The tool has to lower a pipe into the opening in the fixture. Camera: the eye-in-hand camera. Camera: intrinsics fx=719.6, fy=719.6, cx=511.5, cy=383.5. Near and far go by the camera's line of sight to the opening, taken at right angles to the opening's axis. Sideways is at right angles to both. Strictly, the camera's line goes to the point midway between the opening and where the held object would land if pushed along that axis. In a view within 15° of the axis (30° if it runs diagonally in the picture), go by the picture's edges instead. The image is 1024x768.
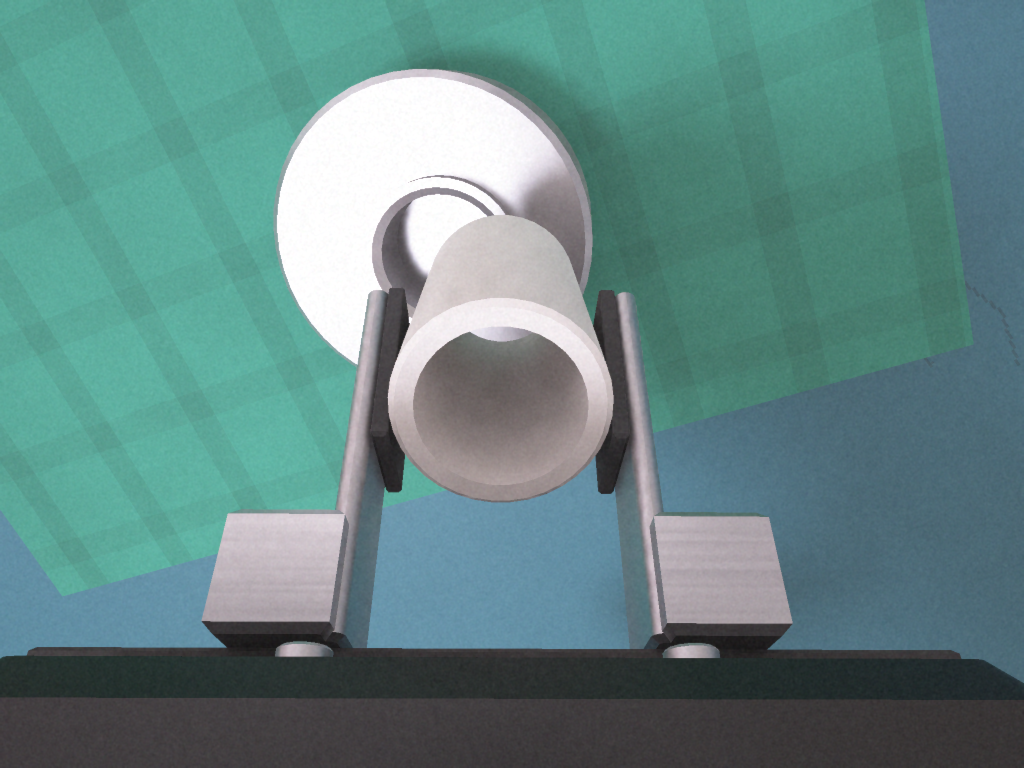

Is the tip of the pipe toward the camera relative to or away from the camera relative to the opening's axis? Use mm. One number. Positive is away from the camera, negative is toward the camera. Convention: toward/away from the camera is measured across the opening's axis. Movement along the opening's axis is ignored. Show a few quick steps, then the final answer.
Leading end at (501, 288), opening at (440, 259)
Gap along the axis ≈ 30.4 mm
Pushed straight in, it lands at (515, 254)
Its miss has a component of 44.0 px toward the camera
Scale that way ≈ 4.08 px/mm
Offset = 44.0 / 4.08 = 10.8 mm
Answer: -10.8
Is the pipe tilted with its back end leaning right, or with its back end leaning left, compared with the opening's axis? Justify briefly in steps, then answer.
Leading end at (501, 288)
50 mm back along its center line: (501, 391)
If it were straight, that would be at (462, 388)
The difference has a component of 33.8 px right
At about 7.42 px/mm, that's 33.8 / 7.42 = 4.6 mm
Its back end leans asin(4.6 / 50) = 5° that way, so its leading end points left
Answer: right
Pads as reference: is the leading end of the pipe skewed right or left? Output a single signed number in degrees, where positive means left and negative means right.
0
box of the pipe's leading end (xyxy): [429, 215, 574, 356]
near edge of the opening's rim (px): (471, 205)
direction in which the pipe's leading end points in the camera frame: [-0.01, -0.40, 0.92]
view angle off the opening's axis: 17°
